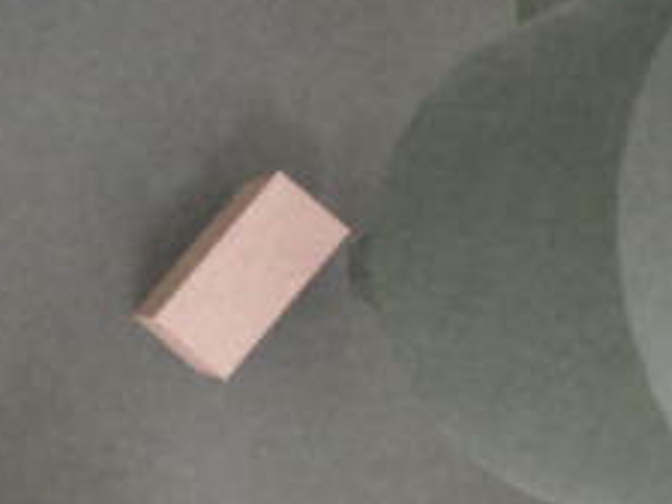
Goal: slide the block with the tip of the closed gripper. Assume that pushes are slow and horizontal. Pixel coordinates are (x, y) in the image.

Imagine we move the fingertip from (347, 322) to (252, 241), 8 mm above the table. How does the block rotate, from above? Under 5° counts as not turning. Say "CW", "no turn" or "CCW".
CCW
